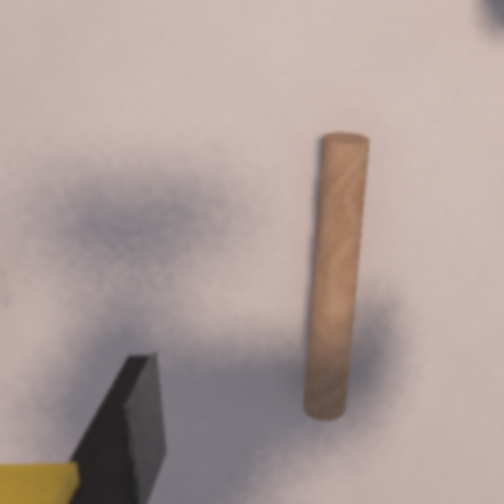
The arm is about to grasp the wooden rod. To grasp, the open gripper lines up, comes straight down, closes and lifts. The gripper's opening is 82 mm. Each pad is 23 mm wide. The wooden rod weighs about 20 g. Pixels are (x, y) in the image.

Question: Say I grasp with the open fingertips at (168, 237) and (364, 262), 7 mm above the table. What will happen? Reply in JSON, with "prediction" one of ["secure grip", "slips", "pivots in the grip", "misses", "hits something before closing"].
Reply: {"prediction": "secure grip"}
